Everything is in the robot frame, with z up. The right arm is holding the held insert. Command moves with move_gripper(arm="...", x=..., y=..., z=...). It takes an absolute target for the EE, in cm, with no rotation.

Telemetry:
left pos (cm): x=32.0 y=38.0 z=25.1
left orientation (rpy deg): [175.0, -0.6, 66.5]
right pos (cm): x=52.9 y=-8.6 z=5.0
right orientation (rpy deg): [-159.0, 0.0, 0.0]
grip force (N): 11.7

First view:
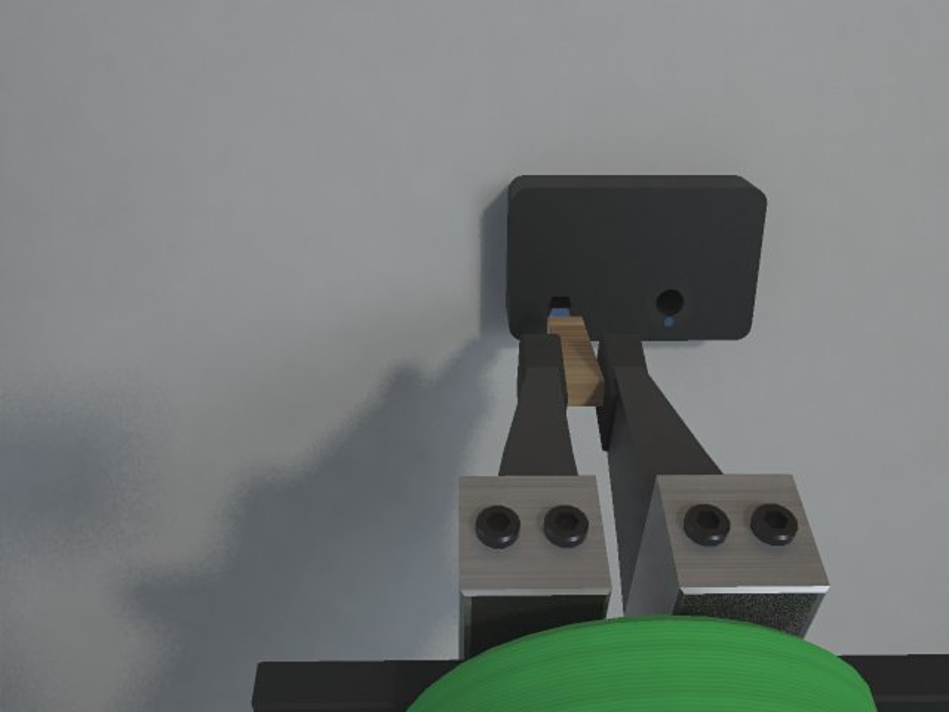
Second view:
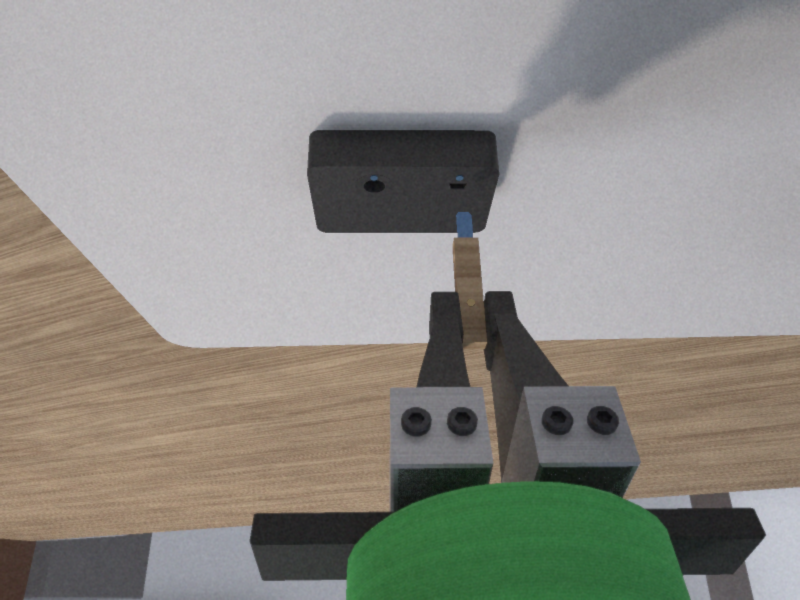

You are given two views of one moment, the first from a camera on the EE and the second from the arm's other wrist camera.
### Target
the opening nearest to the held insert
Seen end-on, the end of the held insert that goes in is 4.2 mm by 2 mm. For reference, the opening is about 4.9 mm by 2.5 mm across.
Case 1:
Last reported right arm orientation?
[-159.0, 0.0, 0.0]
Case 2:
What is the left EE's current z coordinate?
25.1
